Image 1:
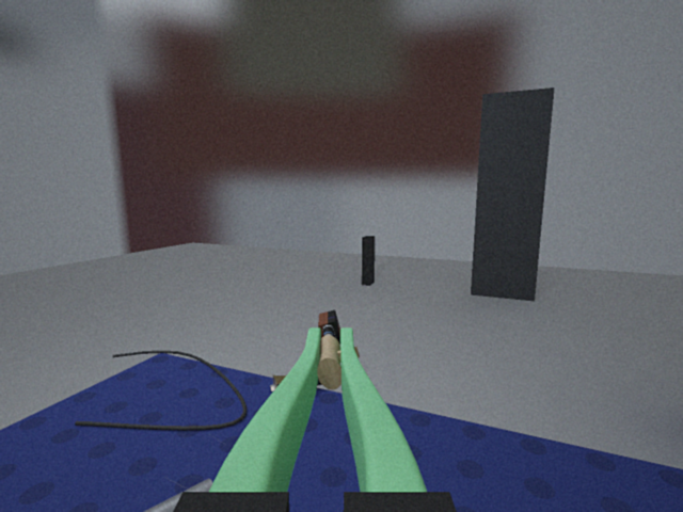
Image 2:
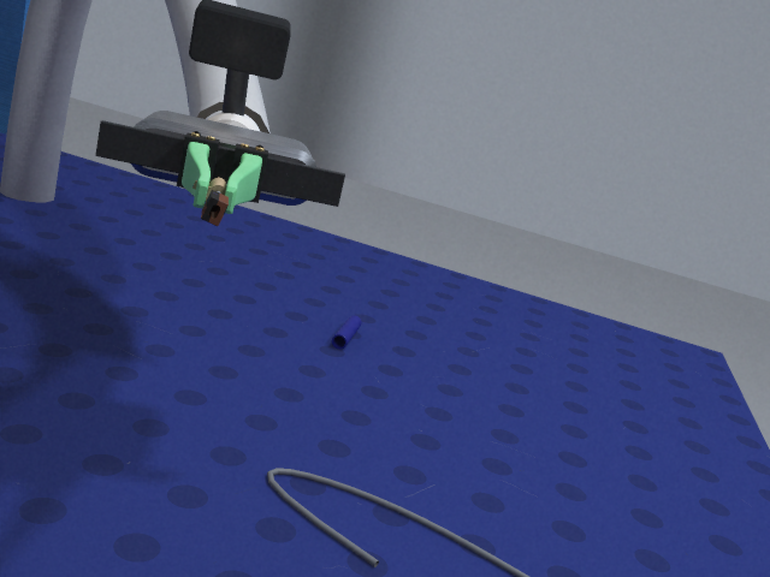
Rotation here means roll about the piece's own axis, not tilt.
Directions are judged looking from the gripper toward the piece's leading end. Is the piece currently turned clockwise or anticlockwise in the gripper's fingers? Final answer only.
anticlockwise
